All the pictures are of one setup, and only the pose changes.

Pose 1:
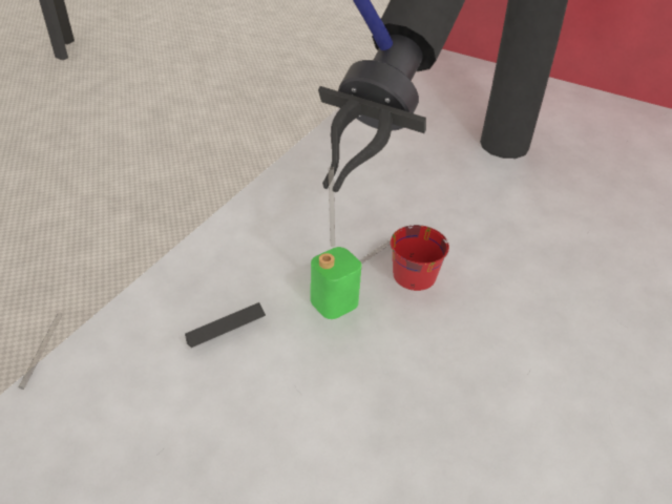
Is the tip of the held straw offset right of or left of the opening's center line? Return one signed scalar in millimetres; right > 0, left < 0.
5.5
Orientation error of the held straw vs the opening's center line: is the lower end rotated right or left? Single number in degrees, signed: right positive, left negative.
2.7
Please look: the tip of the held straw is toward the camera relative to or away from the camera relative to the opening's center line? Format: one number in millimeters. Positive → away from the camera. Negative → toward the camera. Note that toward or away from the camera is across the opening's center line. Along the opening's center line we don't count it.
9.7
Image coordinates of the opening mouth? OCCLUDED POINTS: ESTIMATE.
(326, 258)

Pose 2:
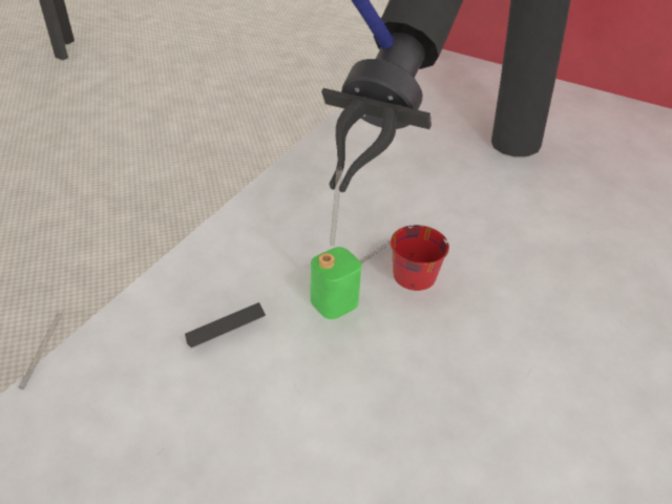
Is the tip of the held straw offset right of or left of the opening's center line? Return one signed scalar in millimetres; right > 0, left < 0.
4.8
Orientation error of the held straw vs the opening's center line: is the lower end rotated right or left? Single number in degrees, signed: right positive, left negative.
-2.6
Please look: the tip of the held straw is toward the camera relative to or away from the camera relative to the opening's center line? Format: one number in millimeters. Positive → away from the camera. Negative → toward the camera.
10.2
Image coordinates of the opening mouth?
(326, 258)

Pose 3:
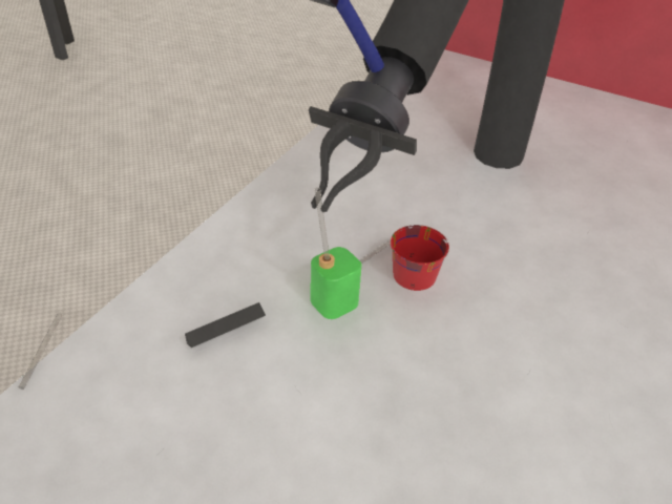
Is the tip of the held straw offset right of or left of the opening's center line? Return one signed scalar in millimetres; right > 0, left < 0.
0.5
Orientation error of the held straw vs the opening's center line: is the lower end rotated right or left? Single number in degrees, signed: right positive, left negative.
6.8
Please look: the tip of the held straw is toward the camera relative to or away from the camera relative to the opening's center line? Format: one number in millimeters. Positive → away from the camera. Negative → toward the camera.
-1.7
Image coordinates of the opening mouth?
(326, 258)

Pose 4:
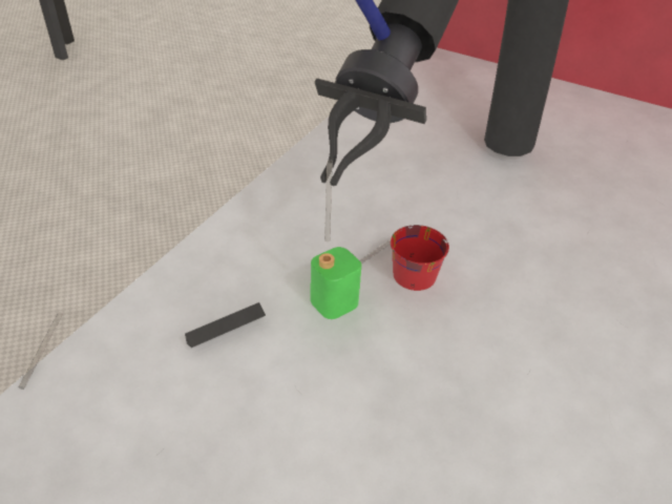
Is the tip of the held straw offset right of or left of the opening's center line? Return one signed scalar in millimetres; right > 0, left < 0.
0.0
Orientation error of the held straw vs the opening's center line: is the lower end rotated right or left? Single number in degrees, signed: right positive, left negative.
0.0
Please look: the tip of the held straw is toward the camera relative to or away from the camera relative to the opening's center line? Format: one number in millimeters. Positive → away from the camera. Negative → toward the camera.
0.0
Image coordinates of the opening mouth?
(326, 258)

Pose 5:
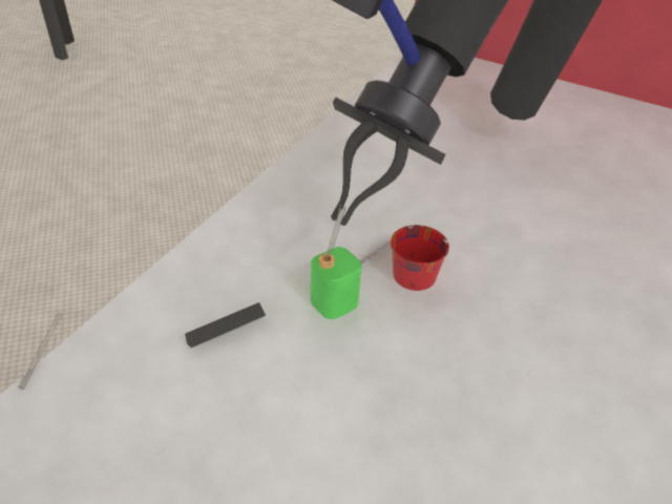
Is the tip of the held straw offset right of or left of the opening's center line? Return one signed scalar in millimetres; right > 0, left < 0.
1.8
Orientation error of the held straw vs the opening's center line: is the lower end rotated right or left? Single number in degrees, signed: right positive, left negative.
-6.9
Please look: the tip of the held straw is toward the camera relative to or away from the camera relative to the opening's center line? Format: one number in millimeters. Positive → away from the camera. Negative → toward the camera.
1.5
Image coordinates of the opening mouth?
(326, 258)

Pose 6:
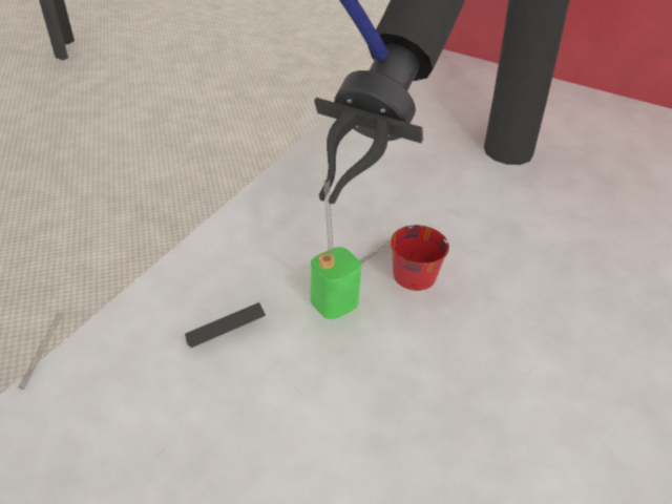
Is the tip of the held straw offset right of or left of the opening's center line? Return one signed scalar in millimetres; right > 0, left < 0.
4.1
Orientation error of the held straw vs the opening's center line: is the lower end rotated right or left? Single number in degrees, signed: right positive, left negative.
4.1
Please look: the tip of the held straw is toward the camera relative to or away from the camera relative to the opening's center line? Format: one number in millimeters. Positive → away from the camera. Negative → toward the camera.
1.4
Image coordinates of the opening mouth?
(326, 258)

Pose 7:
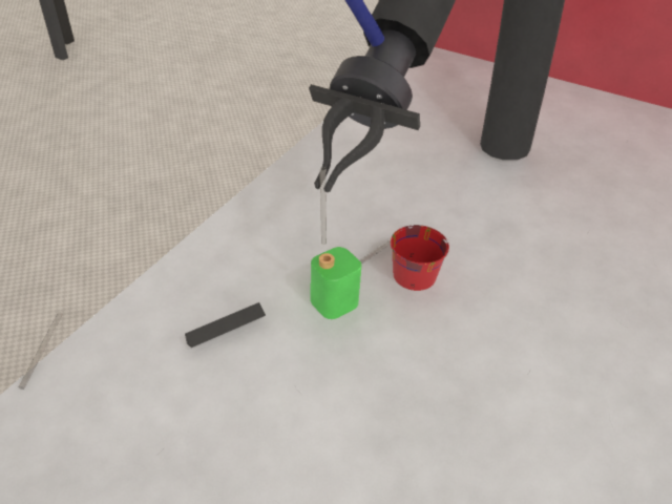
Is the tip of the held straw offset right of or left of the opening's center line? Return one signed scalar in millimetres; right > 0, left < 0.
-3.2
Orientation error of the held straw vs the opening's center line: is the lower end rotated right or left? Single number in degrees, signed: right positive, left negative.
1.7
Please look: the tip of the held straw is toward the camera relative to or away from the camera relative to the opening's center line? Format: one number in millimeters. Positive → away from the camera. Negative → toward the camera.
1.4
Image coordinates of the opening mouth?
(326, 258)

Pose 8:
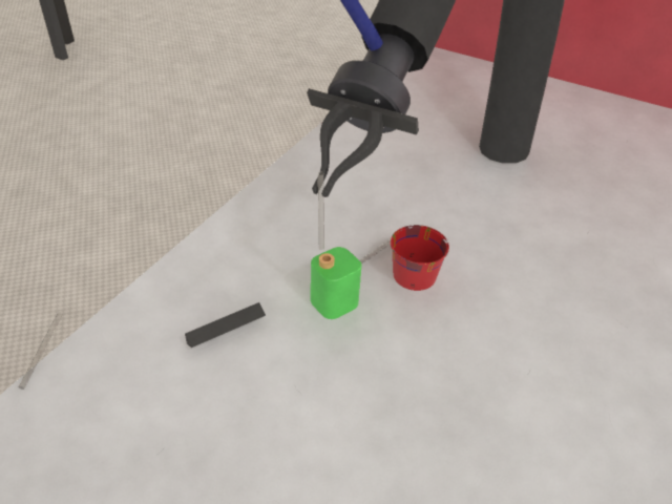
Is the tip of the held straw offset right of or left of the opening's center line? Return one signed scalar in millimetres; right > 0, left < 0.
-5.5
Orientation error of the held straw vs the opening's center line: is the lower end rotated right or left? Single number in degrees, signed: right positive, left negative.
1.3
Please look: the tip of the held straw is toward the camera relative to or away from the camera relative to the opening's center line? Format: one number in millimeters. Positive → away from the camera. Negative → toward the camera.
-3.4
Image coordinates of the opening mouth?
(326, 258)
